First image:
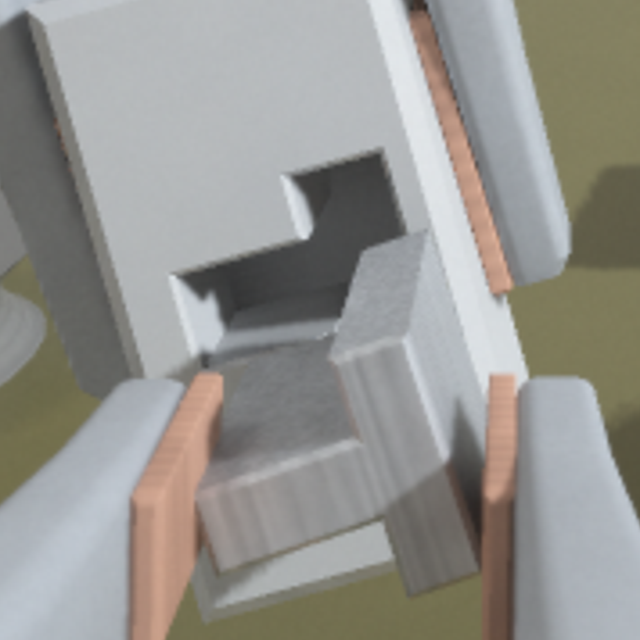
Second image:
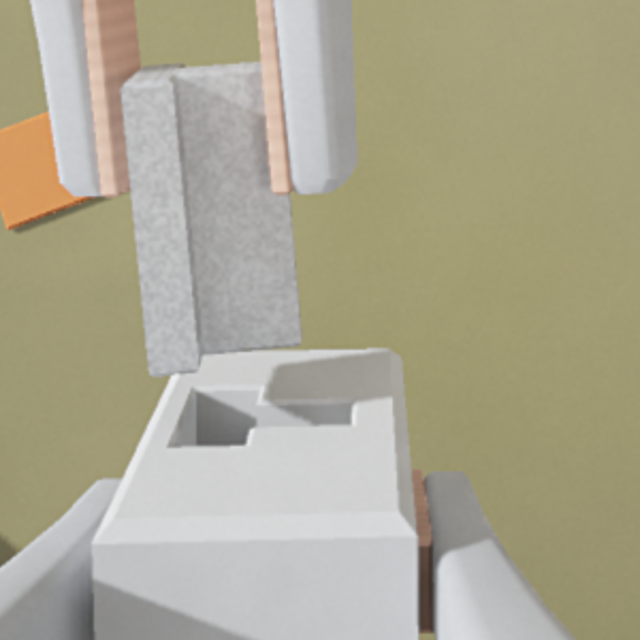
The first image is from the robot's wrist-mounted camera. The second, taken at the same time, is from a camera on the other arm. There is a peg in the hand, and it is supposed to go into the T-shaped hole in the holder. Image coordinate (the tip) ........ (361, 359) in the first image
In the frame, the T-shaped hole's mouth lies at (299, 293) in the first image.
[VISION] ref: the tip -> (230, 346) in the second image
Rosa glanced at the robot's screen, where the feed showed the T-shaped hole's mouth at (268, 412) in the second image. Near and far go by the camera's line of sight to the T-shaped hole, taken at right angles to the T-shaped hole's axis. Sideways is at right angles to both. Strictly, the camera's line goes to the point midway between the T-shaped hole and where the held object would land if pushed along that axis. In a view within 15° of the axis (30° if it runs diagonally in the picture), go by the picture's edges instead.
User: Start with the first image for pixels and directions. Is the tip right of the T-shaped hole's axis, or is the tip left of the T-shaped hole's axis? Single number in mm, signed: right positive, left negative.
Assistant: 7.1
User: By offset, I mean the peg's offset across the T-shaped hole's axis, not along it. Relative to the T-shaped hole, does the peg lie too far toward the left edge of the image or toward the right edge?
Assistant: It lies too far toward the right edge.
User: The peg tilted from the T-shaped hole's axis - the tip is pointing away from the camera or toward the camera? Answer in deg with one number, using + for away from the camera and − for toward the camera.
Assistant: 4
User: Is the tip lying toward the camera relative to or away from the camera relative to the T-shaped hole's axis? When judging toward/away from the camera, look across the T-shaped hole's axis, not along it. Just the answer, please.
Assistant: Away
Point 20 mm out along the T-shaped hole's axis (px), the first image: (260, 370)
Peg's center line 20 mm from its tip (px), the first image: (342, 431)
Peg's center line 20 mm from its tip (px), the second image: (215, 187)
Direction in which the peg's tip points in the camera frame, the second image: [0.07, 0.99, 0.13]
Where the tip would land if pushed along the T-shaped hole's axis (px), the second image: (231, 399)
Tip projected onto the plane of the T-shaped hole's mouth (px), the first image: (370, 334)
